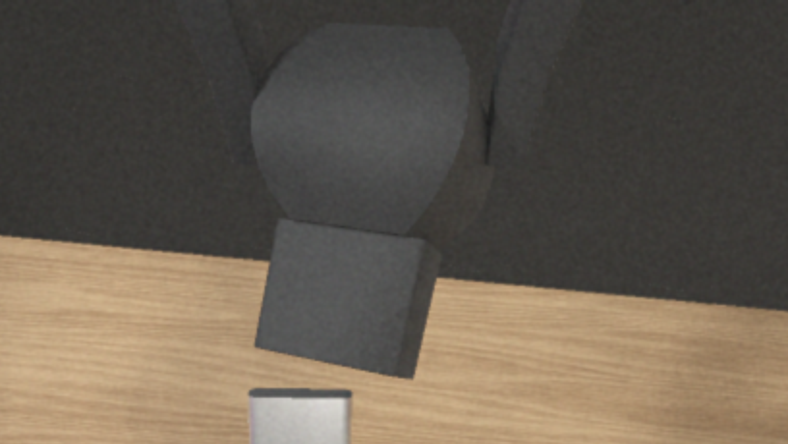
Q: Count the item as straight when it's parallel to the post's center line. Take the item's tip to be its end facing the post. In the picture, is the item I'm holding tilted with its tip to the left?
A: Yes
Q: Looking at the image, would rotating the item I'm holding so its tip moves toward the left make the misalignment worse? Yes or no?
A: Yes
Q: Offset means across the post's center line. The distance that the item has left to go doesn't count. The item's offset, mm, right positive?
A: 6.9 mm
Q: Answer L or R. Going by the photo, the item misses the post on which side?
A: R
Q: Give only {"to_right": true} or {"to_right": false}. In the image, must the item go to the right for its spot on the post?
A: {"to_right": false}
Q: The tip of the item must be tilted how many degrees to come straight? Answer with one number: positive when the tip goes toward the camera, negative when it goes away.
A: -13.3°
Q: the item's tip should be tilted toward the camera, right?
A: no
